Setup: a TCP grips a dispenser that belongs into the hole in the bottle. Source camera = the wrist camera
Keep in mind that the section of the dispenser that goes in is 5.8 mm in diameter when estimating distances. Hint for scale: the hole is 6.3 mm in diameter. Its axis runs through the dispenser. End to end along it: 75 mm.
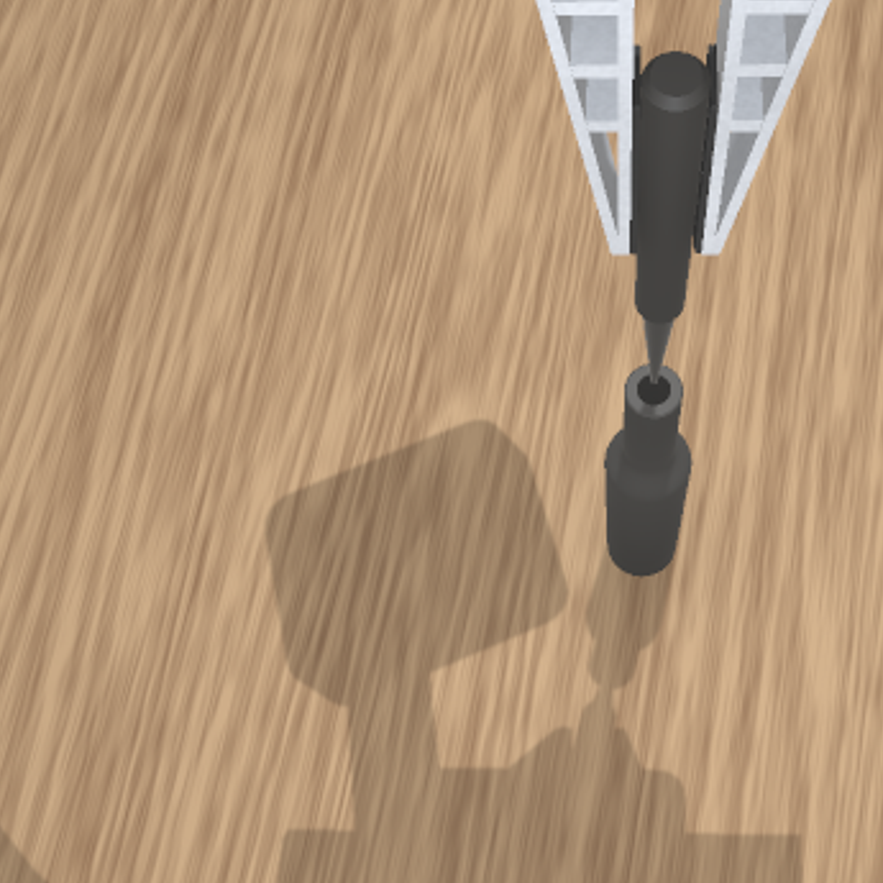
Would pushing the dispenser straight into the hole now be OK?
Yes. It's lined up and straight, so guide it straight in.
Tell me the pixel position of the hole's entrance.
[653, 389]
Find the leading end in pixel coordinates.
[654, 381]
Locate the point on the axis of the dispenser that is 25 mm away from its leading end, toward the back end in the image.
[659, 309]
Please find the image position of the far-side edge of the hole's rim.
[655, 374]
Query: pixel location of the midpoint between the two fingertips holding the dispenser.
[665, 226]
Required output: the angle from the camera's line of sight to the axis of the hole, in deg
26°
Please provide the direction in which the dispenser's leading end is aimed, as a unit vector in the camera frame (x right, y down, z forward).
[0.02, 0.23, 0.97]
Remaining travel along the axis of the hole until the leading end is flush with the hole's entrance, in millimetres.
3.4 mm
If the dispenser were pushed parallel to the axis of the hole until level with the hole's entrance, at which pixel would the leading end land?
[653, 389]
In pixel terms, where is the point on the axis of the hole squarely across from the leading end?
[654, 381]
